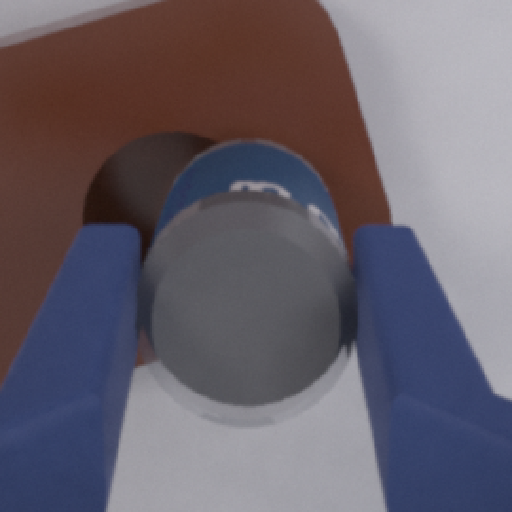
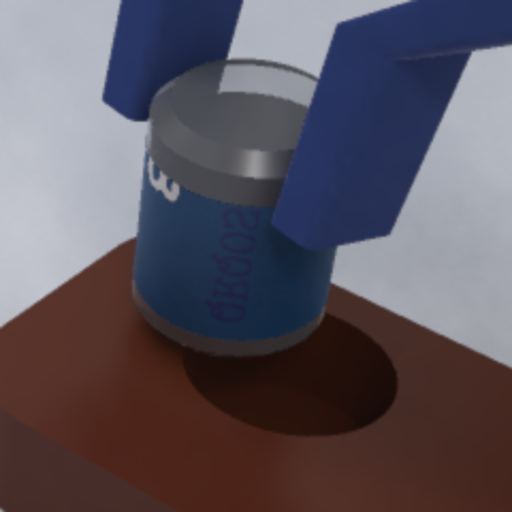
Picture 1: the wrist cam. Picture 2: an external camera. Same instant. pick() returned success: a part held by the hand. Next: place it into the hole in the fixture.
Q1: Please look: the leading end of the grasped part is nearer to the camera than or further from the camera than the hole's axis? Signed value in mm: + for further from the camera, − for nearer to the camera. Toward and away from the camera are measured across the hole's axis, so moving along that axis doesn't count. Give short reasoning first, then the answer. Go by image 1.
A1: Image 1: leading end at (249, 219), hole at (173, 221)
Image 2: leading end at (226, 307), hole at (289, 366)
Let g be the gap along the axis, d the offset away from image 1's camera, and s the offset to the right in image 1
s ≈ 10.0 mm
In image 1 it looks -2.2 mm out along the axis: 0.4 g + 0.91 d - 0.1 s = -2.2
In image 2 it looks 5.3 mm out along the axis: 0.8 g + 0.41 d + 0.44 s = 5.3
Solving: g = 2.3 mm, d = -2.3 mm
=> -2.3

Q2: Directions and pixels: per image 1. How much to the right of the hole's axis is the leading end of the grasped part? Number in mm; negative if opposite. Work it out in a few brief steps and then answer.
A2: Leading end at (249, 219), hole at (173, 221)
Gap along the axis ≈ 2.3 mm
Pushed straight in, it lands at (249, 212)
Its miss has a component of 73.9 px to the right
Scale that way ≈ 7.42 px/mm
Offset = 73.9 / 7.42 = 10.0 mm
=> 10.0

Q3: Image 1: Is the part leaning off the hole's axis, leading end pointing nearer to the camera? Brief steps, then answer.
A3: If it were straight, the part would be seen about 23° from end-on
It's seen about 20° from end-on
Its back end leans 23 - 20 = 3° nearer to the camera, so its leading end points further from the camera
=> no
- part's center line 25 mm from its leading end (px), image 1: (246, 309)
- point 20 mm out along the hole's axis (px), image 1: (156, 298)
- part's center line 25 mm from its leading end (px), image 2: (252, 127)
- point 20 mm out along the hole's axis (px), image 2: (321, 221)
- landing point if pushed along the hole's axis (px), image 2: (223, 322)

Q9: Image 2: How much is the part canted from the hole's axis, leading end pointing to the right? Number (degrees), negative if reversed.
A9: 2

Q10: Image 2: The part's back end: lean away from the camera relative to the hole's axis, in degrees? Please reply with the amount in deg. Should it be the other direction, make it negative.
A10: -3
